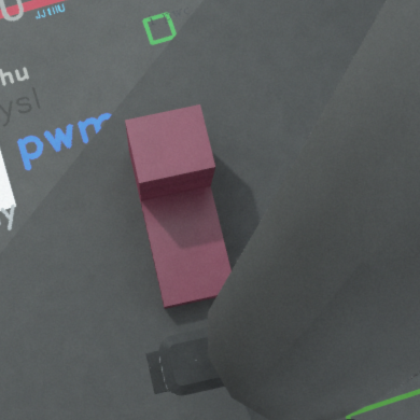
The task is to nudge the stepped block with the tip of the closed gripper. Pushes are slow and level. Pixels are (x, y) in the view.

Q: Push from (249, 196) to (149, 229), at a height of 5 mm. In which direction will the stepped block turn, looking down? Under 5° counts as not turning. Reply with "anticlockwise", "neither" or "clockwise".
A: clockwise

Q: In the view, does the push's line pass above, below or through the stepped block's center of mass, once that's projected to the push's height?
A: Below it

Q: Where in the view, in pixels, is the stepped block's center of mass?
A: (174, 184)

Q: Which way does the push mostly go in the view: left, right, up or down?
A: left
